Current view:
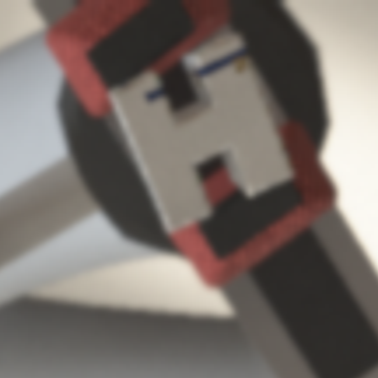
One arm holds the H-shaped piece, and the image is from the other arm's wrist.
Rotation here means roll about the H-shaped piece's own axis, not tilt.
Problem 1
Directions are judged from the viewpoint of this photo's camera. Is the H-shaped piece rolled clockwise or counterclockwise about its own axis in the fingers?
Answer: clockwise
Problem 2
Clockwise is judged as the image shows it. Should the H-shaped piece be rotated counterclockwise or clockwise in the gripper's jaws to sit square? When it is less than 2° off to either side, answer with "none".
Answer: counterclockwise
